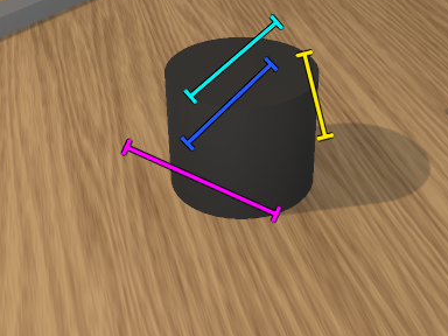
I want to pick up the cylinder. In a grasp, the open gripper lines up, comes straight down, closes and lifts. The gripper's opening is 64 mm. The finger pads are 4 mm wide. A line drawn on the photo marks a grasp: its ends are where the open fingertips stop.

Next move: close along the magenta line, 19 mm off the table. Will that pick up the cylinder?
No
